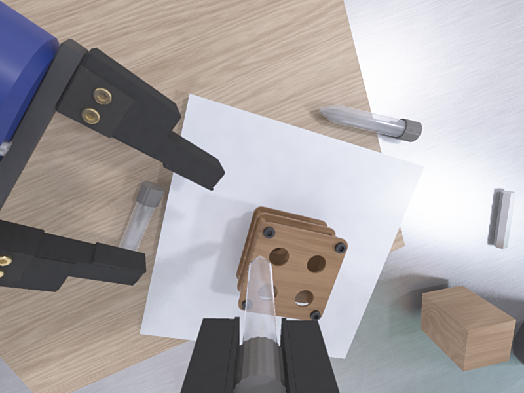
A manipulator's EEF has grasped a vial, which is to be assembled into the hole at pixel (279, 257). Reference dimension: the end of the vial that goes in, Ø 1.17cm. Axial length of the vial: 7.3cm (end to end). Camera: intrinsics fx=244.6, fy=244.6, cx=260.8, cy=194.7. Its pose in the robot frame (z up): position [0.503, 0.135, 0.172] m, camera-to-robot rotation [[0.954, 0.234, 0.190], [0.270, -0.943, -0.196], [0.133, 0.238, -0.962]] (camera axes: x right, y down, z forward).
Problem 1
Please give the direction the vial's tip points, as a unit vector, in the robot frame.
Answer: [0.12, 0.05, -0.99]
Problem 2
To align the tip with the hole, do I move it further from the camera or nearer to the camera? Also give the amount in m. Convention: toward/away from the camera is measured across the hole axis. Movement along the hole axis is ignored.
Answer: 0.0076 m further
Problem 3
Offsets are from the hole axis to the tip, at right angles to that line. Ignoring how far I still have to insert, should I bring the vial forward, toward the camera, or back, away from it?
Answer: I should bring it back.
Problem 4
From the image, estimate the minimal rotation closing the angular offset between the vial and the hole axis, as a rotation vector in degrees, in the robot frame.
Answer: [-3, 7, 0]
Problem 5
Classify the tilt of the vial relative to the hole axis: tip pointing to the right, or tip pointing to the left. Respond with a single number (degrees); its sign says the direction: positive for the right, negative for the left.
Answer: 7
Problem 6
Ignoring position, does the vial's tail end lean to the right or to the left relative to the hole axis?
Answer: left
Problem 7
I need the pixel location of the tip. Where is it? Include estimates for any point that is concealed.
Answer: (260, 258)
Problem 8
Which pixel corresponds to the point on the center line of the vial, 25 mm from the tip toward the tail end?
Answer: (260, 285)
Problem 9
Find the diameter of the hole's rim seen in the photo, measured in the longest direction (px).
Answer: 21
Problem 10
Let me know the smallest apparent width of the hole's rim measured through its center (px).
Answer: 18
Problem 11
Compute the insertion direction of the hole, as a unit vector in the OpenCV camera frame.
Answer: [-0.13, -0.24, 0.96]
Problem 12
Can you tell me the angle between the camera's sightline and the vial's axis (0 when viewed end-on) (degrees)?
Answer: 29
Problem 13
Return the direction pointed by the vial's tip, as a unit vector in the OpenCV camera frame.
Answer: [0.00, -0.25, 0.97]
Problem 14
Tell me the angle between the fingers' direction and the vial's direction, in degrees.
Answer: 0
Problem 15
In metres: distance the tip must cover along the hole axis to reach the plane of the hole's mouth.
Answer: 0.0074 m
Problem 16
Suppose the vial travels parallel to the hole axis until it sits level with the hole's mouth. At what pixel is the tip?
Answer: (258, 251)
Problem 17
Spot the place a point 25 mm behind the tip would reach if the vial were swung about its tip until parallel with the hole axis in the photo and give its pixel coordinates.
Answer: (267, 284)
